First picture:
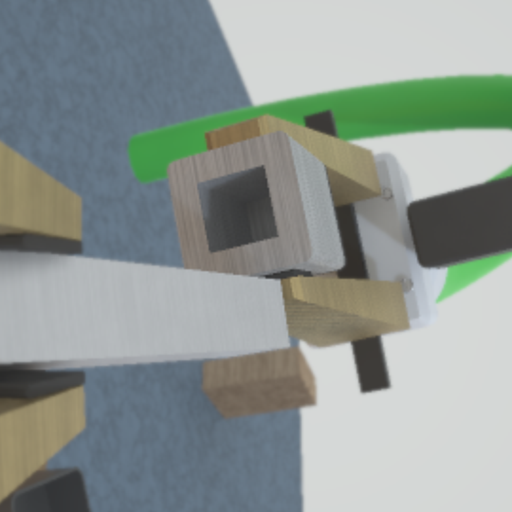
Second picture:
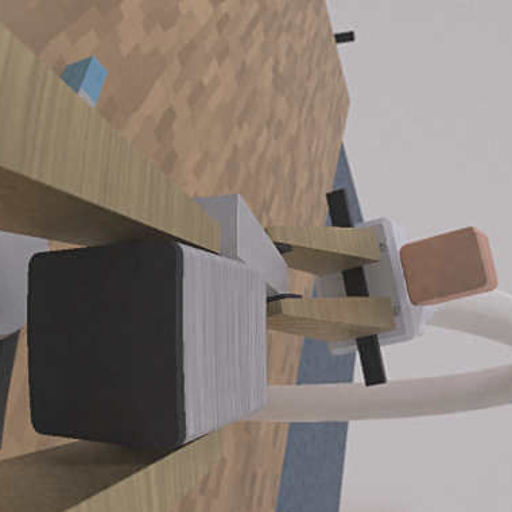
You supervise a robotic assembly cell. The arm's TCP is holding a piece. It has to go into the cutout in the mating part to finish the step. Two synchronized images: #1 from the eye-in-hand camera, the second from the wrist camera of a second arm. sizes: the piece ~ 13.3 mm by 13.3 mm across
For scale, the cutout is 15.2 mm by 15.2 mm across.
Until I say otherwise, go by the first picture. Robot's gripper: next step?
Swing the piece's tail end 11 deg toward the camera, pivoting on its tip. Move the piece 21.3 mm up in the image and 8.6 mm away from the camera. Then guide it straight in.
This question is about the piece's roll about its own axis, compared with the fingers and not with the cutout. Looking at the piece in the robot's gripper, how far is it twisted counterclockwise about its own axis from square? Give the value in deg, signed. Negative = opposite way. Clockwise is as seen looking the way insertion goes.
10
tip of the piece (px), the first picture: x=256, y=319
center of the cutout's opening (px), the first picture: x=236, y=209
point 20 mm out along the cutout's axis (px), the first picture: x=199, y=195
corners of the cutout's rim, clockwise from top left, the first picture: x=196, y=183, x=264, y=164, x=278, y=236, x=209, y=253
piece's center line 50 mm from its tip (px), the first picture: x=88, y=316
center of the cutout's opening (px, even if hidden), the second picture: x=201, y=339
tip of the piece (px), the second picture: x=207, y=226
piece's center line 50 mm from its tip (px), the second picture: x=252, y=268
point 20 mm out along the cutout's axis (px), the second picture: x=240, y=337
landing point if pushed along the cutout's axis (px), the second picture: x=203, y=225
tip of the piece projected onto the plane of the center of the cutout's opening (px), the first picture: x=259, y=318
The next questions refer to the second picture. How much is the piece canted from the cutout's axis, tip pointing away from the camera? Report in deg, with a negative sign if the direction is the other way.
-9
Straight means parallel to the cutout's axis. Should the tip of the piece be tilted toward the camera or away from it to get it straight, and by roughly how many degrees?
Away from the camera, 9°
